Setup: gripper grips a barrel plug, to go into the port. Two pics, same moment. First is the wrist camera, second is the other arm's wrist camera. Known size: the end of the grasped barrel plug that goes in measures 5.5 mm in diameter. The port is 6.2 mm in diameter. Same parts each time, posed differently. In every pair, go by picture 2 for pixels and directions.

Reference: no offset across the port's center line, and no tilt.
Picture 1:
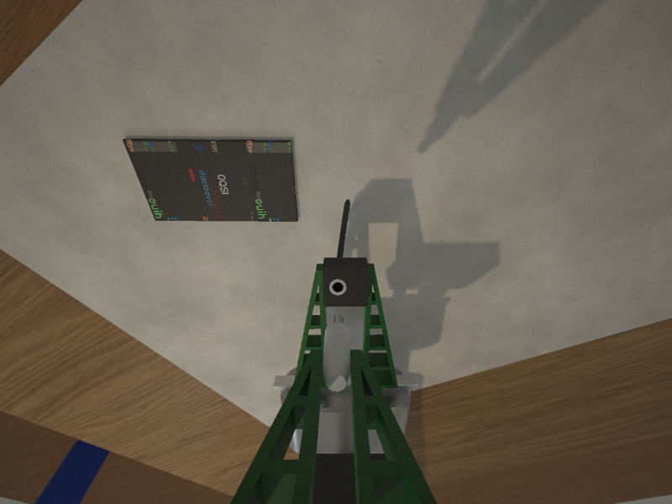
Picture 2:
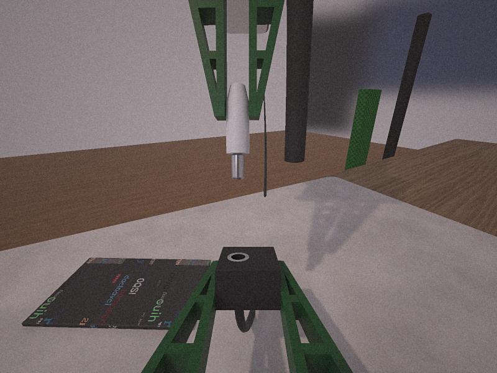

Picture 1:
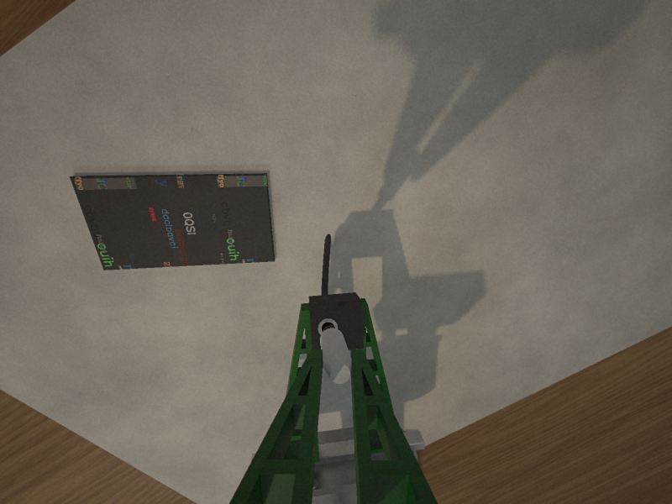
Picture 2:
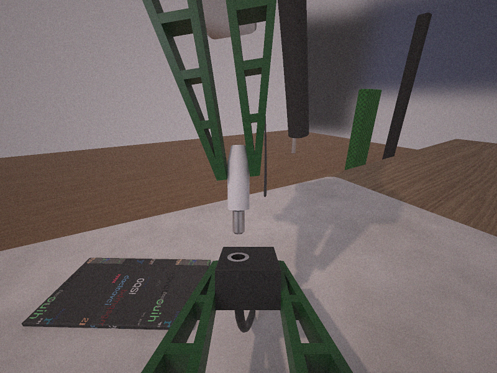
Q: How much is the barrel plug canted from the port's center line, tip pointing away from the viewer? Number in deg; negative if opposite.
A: -1
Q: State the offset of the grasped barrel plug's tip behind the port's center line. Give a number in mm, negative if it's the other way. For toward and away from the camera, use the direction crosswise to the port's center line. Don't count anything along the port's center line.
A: 3
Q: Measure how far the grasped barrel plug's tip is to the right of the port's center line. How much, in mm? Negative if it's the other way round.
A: 0

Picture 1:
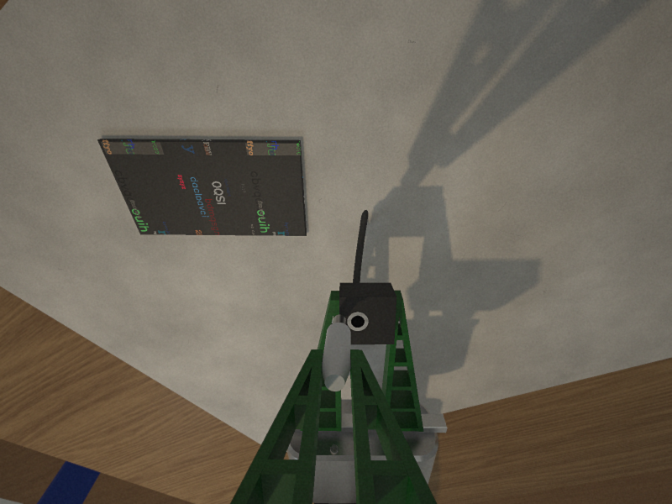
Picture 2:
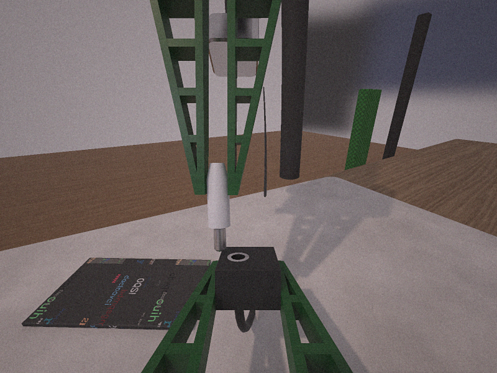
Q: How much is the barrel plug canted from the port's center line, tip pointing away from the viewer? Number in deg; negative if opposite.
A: -1
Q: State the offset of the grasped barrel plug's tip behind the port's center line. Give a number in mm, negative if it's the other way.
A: 3
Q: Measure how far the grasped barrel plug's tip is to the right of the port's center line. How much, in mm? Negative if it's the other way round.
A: -8

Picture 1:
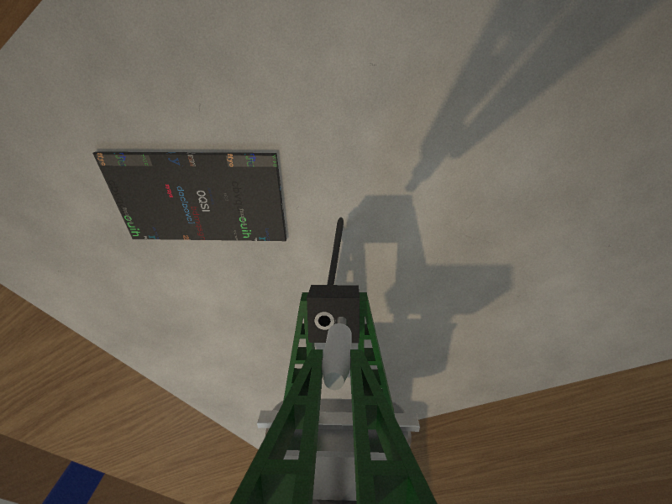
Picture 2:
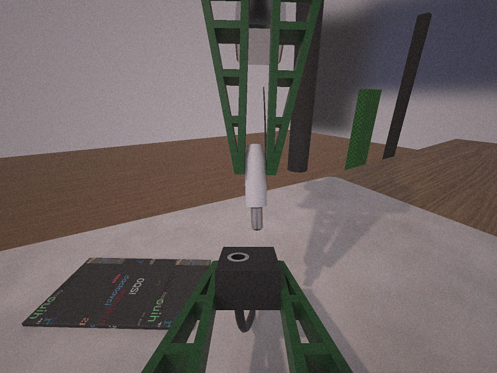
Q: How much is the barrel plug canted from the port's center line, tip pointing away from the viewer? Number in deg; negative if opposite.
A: -2
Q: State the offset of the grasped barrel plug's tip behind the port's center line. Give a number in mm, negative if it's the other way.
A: 6
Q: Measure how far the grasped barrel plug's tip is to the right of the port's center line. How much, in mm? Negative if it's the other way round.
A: 9

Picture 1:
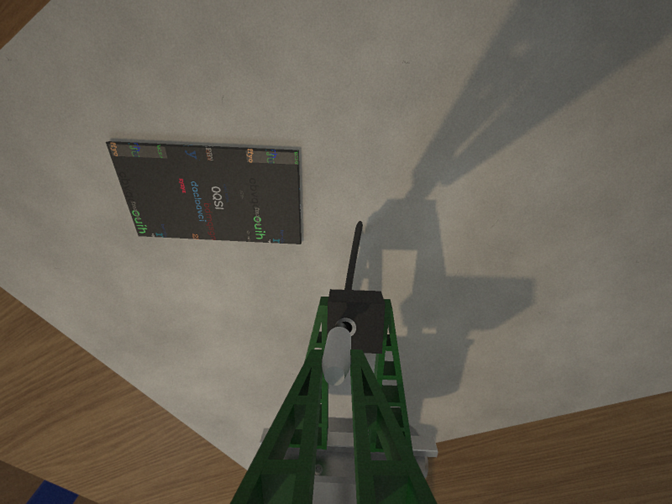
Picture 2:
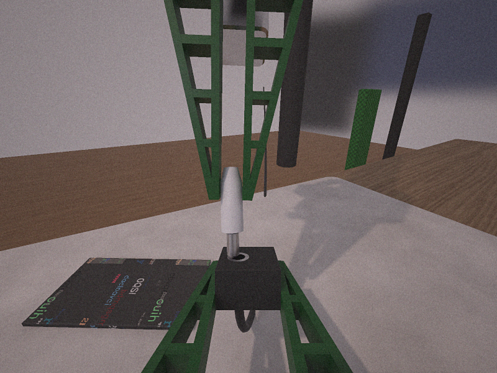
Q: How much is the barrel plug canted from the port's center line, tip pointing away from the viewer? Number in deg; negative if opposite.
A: -5
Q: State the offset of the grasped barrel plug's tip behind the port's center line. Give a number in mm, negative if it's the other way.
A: 0
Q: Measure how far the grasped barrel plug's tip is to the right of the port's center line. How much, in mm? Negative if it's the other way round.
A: -2

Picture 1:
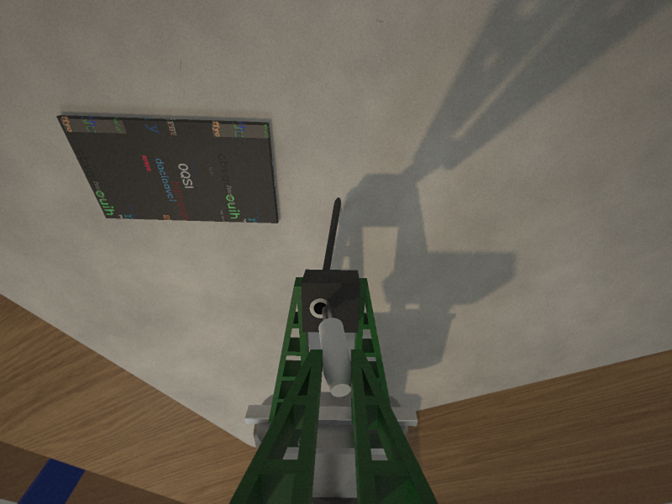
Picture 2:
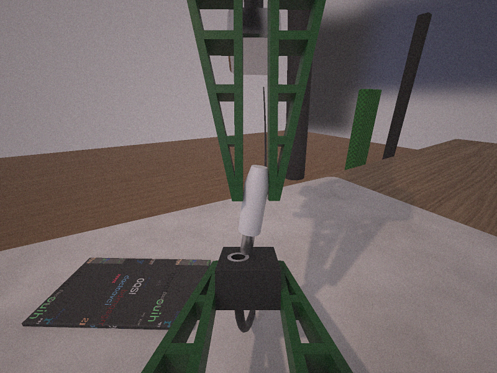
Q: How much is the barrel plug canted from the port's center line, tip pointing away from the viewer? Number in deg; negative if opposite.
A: 13
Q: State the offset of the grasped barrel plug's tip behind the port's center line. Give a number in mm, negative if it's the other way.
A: 1
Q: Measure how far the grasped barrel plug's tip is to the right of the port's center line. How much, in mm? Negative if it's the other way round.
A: 3
